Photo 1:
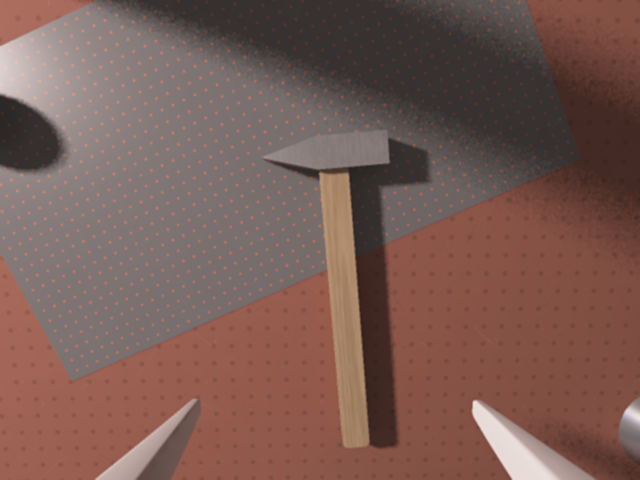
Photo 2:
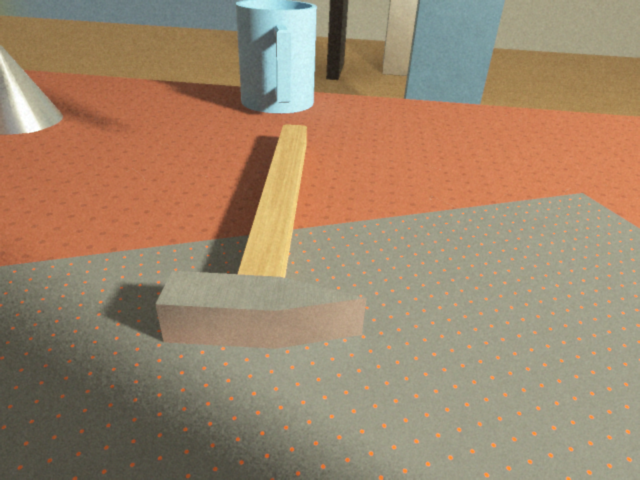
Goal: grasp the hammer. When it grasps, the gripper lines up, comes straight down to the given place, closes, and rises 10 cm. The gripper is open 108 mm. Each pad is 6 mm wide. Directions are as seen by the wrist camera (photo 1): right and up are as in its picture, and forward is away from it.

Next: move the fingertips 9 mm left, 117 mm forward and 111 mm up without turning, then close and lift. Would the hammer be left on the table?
No.
